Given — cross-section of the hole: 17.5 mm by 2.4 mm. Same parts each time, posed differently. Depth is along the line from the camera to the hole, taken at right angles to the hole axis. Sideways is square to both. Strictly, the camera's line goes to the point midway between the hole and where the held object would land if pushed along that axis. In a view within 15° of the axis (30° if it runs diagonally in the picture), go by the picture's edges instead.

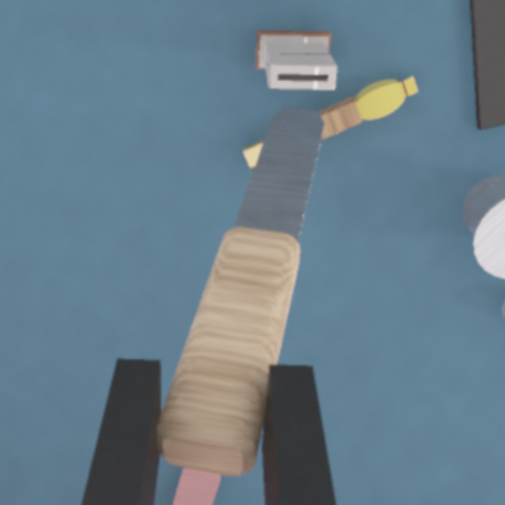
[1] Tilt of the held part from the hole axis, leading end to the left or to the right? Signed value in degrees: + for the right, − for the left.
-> +11

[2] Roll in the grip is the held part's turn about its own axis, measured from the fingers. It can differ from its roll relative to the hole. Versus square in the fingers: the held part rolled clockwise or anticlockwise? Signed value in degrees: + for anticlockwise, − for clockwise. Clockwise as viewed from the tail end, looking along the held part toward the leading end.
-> +1

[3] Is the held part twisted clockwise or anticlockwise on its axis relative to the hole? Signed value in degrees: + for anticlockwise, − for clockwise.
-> -1
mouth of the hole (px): (302, 77)

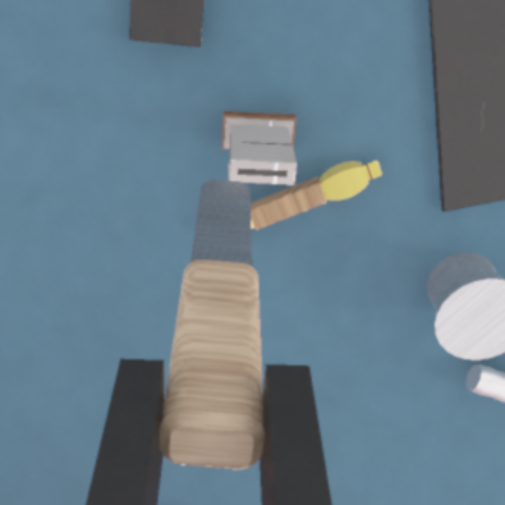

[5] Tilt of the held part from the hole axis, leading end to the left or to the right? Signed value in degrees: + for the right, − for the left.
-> +1

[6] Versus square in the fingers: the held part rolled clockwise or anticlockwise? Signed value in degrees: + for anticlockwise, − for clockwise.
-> -3

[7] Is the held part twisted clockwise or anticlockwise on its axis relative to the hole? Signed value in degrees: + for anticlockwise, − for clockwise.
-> -2
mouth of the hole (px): (262, 172)

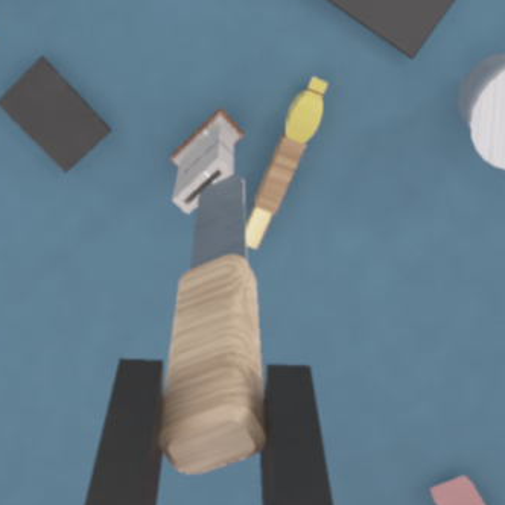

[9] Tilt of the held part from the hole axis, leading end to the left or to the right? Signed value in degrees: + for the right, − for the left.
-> 0

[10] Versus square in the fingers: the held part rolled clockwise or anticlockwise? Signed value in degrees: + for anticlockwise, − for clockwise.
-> +27

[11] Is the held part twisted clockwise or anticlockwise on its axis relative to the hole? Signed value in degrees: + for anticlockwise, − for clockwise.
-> -19
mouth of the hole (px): (202, 187)

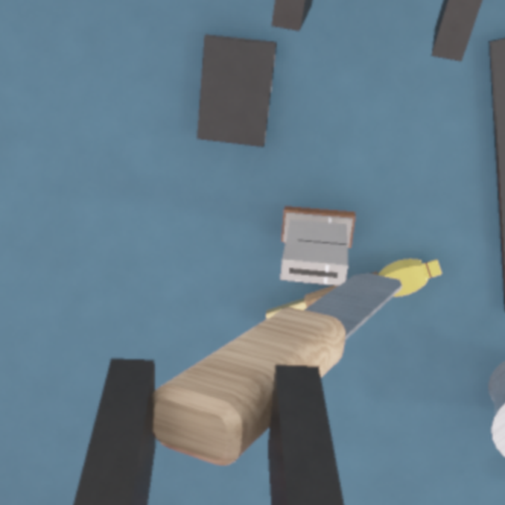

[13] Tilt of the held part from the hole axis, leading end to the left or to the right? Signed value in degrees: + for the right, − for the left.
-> +17

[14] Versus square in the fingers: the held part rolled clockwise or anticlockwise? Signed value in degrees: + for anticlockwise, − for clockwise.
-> -3

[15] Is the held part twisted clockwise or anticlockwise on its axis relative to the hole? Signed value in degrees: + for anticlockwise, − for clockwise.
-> 0
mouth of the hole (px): (313, 273)

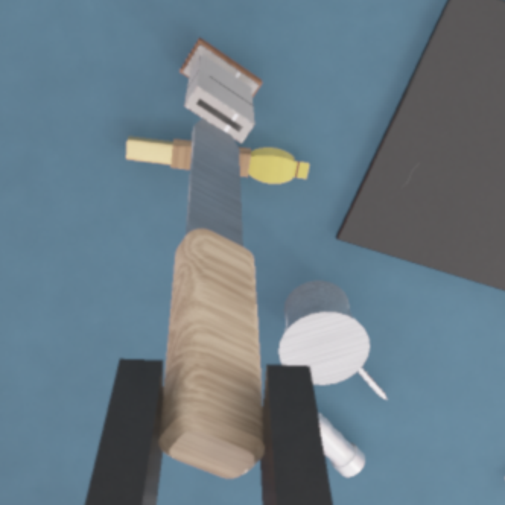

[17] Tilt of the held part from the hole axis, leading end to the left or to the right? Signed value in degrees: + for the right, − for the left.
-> -1

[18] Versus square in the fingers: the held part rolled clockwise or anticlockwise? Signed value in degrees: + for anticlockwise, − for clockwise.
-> -29

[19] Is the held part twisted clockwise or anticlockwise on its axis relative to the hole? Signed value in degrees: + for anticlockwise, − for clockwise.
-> +2
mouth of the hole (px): (219, 115)

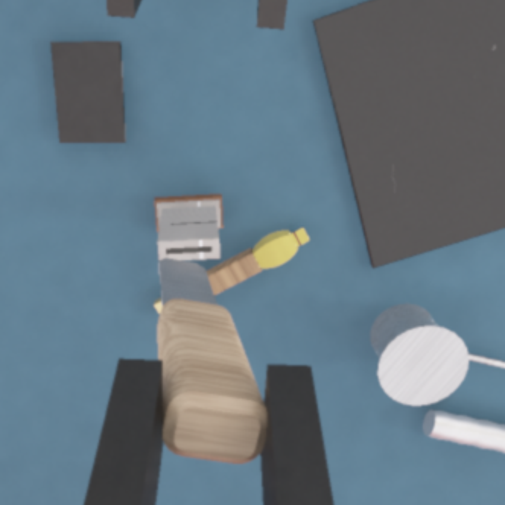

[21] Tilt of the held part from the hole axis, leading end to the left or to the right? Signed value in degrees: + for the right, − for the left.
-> -3

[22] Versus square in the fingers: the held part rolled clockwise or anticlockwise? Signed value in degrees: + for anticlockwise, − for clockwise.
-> -10

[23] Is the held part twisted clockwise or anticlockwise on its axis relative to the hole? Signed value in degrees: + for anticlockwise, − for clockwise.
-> -15
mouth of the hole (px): (188, 250)

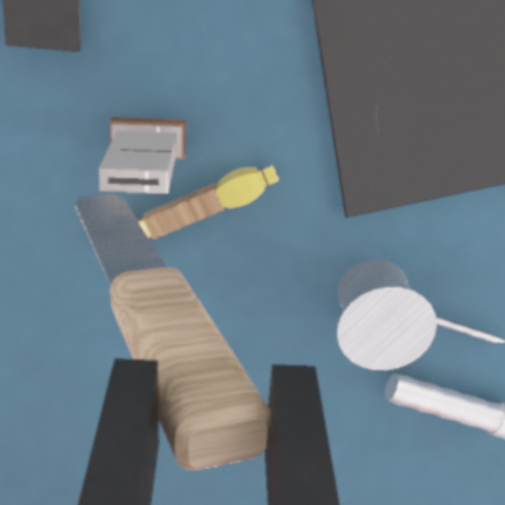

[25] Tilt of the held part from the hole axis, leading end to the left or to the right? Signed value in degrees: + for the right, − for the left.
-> -17

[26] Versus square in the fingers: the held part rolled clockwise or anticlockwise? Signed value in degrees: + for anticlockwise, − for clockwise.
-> 0

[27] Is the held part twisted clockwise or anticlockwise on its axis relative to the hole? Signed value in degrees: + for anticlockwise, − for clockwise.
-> 0
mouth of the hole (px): (133, 181)

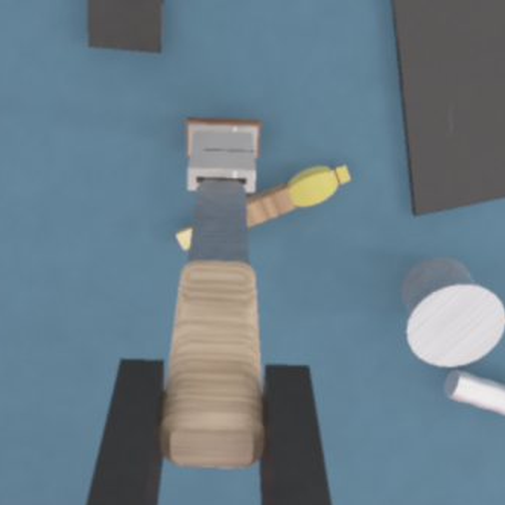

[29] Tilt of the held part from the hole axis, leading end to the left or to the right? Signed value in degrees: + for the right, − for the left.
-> 0

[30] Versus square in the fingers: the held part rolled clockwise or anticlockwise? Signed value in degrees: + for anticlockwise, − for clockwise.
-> 0

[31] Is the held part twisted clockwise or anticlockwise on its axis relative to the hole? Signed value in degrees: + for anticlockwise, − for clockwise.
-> 0
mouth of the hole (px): (221, 180)
